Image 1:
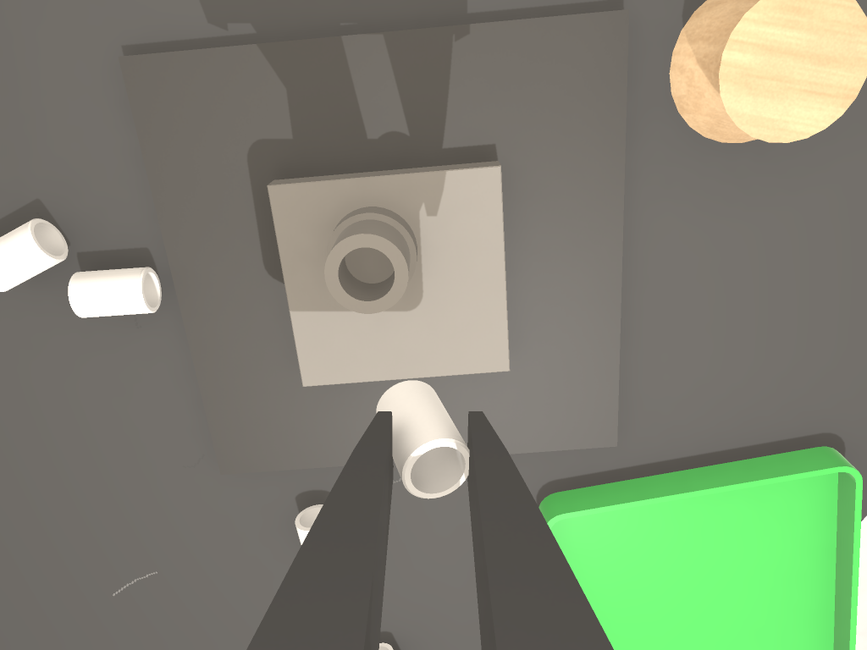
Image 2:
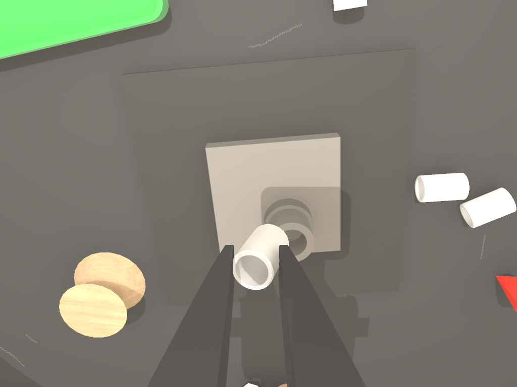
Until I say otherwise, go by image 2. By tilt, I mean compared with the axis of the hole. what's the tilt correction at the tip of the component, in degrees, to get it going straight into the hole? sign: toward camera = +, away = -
+7°

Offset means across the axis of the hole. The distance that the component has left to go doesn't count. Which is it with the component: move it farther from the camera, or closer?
Move it farther from the camera, 23.4 mm.

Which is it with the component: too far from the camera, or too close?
Too close to the camera, 23.4 mm.

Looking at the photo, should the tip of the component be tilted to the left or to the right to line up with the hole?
To the left.

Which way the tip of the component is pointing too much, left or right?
It points too much to the right.

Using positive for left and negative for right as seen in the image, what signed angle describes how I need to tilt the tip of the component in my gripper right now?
16°

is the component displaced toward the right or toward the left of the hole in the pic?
toward the left

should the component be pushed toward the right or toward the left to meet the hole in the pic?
toward the right
